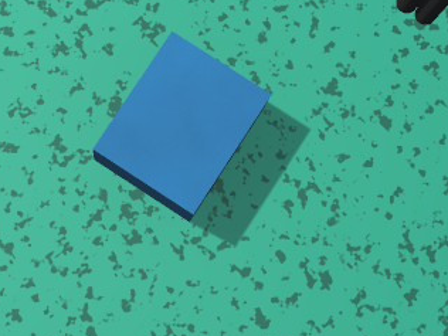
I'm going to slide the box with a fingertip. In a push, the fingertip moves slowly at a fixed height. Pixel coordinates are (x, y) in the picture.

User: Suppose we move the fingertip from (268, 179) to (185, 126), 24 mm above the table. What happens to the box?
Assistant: It slides along with almost no turn.
